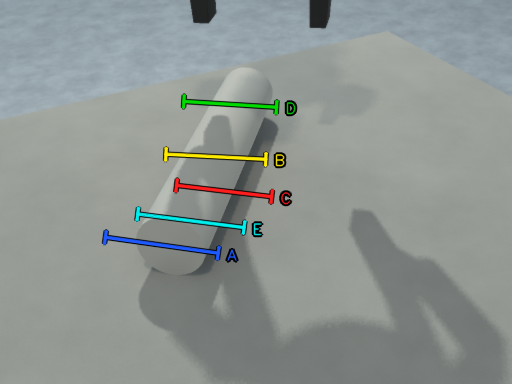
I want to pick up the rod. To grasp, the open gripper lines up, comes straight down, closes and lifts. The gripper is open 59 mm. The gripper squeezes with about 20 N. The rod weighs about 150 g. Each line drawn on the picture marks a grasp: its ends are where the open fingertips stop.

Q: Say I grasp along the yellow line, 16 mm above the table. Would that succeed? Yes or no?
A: Yes
